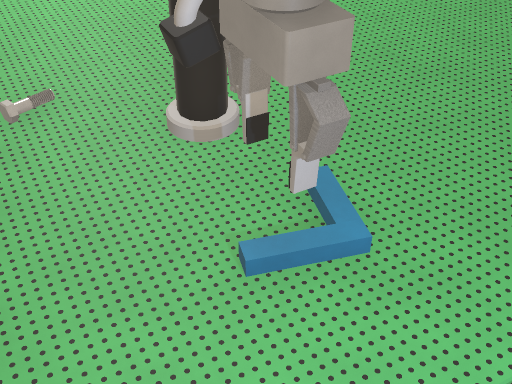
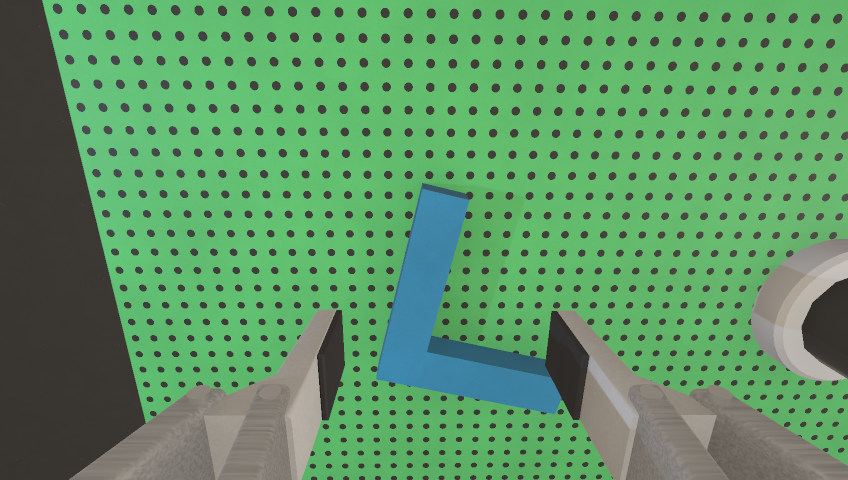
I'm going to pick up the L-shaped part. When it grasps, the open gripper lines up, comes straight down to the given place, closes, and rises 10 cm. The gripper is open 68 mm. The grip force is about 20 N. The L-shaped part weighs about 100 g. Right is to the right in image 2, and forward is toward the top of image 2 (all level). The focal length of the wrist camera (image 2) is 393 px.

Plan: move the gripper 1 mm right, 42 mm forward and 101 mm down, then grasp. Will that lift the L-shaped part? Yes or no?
No

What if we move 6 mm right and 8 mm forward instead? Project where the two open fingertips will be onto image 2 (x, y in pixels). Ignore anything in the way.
[361, 316] and [568, 317]

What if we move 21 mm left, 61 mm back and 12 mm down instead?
[306, 454] and [473, 453]

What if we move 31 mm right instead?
[435, 337] and [638, 337]

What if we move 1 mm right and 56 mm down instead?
[366, 273] and [511, 274]

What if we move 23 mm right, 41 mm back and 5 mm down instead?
[413, 426] and [592, 425]

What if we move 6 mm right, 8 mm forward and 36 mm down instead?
[373, 274] and [537, 275]

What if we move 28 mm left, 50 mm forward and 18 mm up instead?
[205, 201] and [477, 204]
